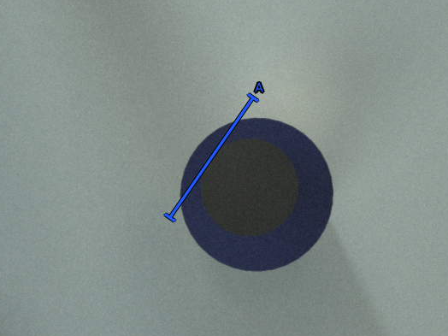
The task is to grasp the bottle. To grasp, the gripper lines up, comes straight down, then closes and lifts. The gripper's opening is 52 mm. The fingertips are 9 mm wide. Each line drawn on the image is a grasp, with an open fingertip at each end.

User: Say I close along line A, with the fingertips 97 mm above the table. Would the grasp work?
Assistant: No
